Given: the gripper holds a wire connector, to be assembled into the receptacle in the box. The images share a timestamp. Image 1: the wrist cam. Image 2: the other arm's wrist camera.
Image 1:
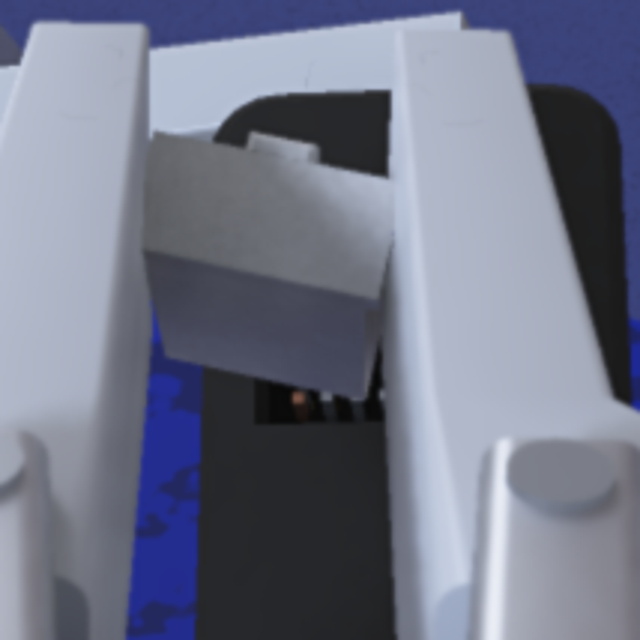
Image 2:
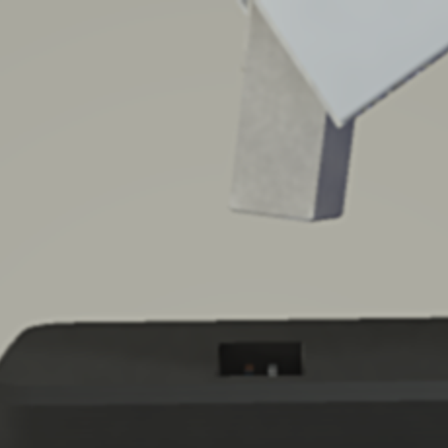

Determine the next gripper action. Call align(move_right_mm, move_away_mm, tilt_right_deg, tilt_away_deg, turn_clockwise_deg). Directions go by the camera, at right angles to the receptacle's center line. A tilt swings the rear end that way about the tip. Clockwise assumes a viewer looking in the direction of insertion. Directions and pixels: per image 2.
align(-2.3, 4.0, -8, -4, -13)
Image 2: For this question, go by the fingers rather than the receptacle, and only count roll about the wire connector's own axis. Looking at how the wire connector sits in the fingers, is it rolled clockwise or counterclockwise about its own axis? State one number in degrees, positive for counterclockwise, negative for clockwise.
-12
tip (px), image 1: [276, 332]
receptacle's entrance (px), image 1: [354, 373]
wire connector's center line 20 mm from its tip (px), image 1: [266, 230]
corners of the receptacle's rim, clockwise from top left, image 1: [255, 328], [454, 322], [455, 419], [253, 425]
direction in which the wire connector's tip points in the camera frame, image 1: [0.03, 0.29, 0.96]
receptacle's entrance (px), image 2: [260, 358]
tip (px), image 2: [287, 215]
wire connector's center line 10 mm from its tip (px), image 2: [303, 85]
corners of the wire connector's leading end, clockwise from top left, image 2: [228, 211], [265, 208], [342, 218], [312, 222]
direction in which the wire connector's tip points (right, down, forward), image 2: [-0.12, 0.97, 0.23]
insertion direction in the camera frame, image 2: [0.01, 0.95, 0.30]
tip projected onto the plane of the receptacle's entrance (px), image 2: [289, 368]
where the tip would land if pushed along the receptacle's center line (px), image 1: [295, 406]
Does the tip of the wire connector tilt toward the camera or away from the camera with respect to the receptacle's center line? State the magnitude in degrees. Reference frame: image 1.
away, 8°
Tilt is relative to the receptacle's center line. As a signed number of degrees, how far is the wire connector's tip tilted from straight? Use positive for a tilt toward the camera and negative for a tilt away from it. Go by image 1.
-8°
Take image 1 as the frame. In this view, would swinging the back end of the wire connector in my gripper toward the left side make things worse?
No
